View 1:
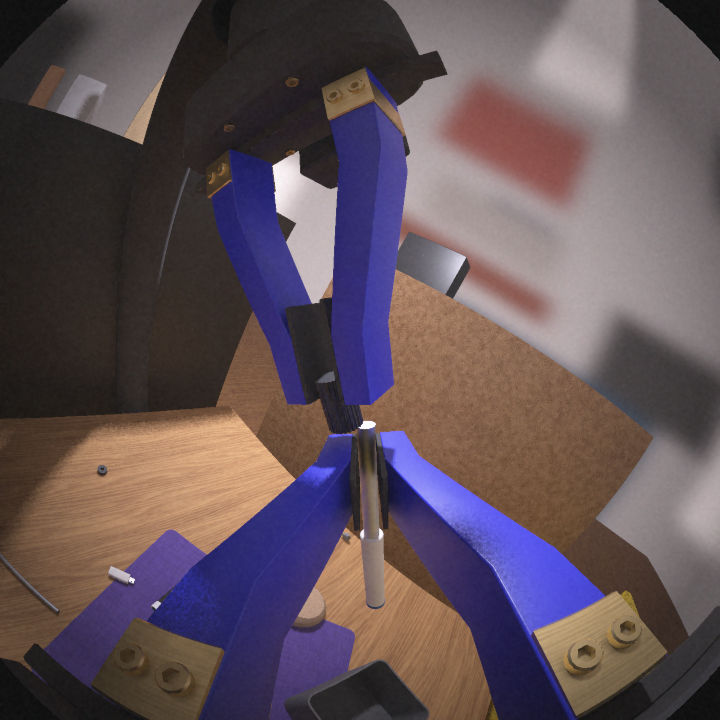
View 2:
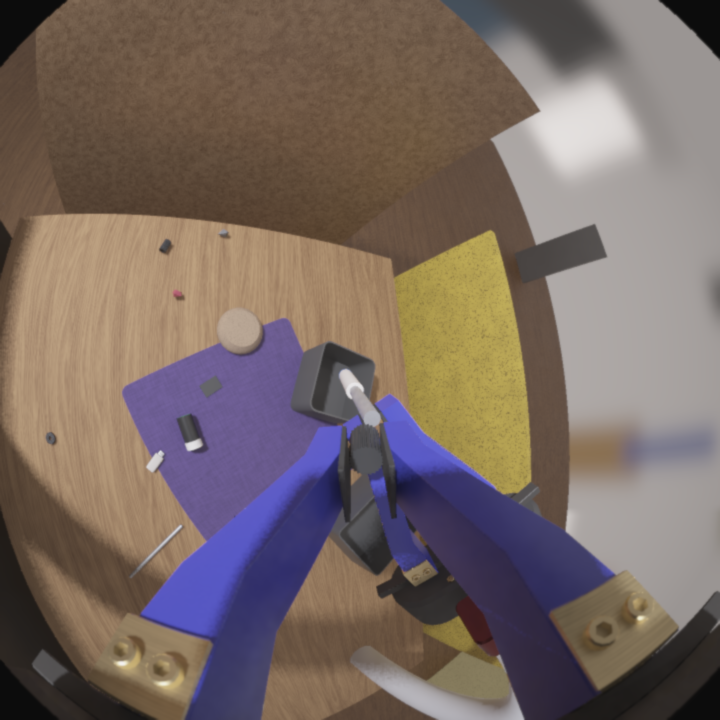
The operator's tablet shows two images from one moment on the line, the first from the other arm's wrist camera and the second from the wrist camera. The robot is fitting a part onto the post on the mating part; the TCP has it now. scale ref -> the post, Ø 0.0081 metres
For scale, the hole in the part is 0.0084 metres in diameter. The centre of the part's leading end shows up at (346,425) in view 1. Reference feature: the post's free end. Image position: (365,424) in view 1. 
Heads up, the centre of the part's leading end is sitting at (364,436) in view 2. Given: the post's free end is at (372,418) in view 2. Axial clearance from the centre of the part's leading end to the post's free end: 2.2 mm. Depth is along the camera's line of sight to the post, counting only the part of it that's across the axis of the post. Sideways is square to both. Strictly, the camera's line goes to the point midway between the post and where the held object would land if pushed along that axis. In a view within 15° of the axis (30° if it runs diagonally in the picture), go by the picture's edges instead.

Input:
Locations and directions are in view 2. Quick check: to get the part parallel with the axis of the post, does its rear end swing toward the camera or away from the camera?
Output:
Toward
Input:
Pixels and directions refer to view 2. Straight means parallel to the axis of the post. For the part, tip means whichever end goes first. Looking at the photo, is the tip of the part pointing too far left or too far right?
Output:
It's pointing too far right.
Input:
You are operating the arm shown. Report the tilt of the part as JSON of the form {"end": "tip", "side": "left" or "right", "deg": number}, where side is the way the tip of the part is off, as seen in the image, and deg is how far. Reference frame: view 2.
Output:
{"end": "tip", "side": "right", "deg": 10}
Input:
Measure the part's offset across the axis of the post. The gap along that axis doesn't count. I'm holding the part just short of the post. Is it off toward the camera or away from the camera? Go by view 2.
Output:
It's off away from the camera.
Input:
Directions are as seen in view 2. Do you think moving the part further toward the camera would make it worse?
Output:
No
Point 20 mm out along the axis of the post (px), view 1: (363,378)
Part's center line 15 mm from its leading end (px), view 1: (336,391)
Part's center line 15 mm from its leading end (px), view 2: (365,453)
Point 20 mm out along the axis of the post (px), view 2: (380,433)
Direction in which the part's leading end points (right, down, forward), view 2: [-0.02, -0.24, 0.97]
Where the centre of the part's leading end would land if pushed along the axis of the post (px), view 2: (363,435)
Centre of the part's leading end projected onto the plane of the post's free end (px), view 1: (346,430)
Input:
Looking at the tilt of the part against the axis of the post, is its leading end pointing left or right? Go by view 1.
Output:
Right
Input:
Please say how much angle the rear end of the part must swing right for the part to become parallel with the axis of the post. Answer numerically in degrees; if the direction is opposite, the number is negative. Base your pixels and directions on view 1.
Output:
10
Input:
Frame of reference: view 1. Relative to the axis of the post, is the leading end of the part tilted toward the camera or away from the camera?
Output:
Away
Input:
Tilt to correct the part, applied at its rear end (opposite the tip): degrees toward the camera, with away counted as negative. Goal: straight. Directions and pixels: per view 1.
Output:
-2°
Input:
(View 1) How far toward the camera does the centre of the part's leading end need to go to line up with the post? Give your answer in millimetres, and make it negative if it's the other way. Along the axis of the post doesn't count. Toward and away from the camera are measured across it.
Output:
-4.4
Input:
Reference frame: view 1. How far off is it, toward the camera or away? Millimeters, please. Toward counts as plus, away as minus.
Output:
+4.4 mm
